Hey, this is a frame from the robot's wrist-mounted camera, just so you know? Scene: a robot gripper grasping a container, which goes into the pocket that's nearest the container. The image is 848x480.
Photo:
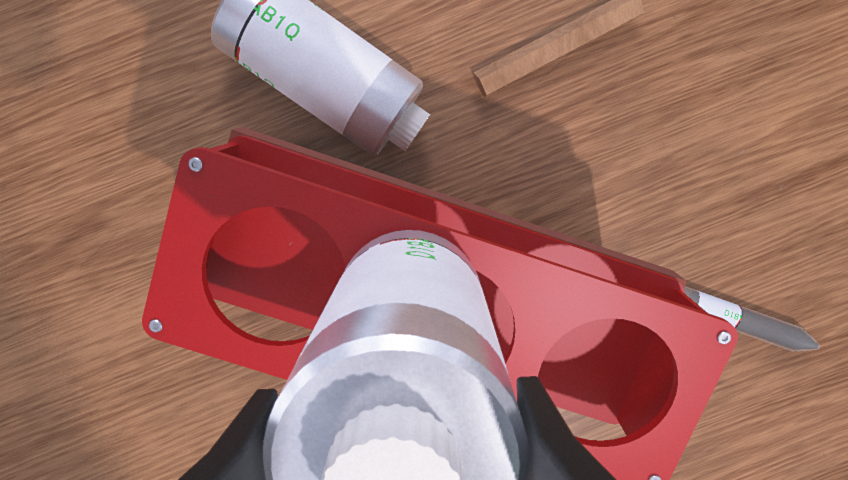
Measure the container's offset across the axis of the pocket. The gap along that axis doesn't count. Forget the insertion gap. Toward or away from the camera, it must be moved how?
Away from the camera
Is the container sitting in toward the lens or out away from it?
in
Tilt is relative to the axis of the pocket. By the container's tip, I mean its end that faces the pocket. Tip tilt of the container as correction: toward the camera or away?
As correction, the tip should be tilted 2.5° toward the camera.
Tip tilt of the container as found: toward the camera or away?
As found, the tip is tilted 2.5° away from the camera.
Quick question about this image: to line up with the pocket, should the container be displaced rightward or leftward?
It should be displaced rightward.
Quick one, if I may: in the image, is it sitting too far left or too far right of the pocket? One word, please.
left
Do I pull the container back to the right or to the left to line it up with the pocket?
right
